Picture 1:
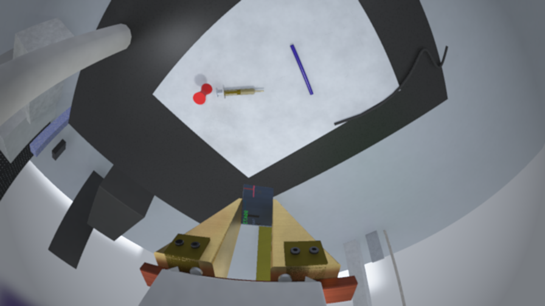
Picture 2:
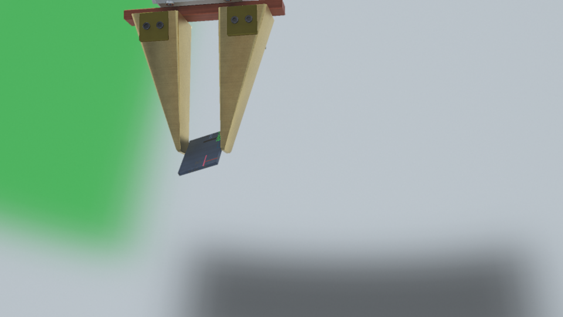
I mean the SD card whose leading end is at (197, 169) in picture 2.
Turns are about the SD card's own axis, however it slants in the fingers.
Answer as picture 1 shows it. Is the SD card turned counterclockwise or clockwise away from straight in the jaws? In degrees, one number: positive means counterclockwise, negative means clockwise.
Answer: -17

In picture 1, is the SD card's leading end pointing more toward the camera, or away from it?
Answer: away

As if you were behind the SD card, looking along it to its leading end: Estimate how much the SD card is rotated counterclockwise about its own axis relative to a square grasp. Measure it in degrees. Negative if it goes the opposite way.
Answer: -17
